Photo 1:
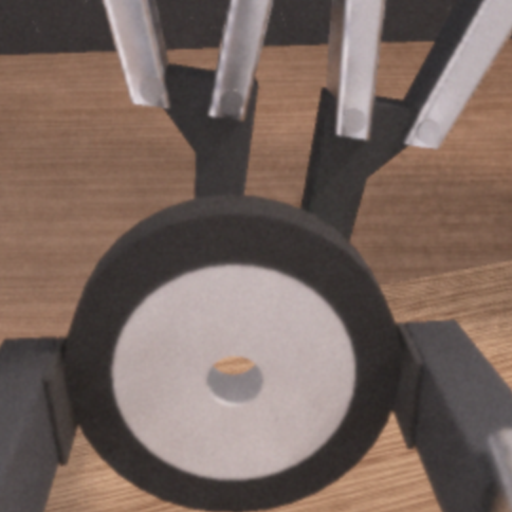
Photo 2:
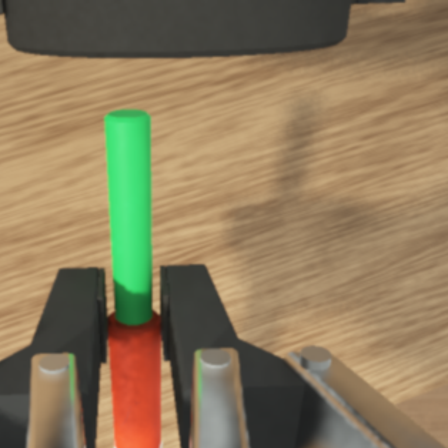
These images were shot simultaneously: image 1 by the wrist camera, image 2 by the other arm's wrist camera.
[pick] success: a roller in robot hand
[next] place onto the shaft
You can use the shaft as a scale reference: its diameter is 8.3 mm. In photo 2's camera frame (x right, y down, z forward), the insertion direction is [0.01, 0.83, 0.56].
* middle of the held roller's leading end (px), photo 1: (233, 351)
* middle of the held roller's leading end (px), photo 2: (175, 42)
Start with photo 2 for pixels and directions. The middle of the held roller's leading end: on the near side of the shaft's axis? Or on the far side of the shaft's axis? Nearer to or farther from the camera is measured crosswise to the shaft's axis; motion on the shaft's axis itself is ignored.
near side
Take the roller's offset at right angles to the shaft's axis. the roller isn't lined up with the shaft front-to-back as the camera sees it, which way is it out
forward, toward the camera
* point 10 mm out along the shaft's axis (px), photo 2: (125, 50)
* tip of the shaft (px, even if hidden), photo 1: (272, 350)
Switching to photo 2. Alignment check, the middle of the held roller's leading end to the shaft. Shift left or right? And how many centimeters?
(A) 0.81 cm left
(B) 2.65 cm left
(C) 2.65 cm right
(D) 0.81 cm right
A
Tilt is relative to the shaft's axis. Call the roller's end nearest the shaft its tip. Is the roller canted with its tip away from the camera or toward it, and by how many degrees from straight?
Tip toward the camera, 2°
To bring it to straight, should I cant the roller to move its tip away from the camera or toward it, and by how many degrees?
Tip away from the camera, 2°
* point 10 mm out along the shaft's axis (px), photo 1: (276, 373)
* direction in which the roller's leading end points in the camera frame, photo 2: [0.02, 0.85, 0.52]
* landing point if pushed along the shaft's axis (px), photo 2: (174, 117)
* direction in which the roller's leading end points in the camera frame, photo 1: [-0.06, -0.54, 0.84]
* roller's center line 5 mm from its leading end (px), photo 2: (175, 6)
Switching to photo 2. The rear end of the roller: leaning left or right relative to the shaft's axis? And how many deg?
0°
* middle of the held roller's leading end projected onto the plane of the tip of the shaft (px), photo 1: (232, 325)
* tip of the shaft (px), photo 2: (127, 113)
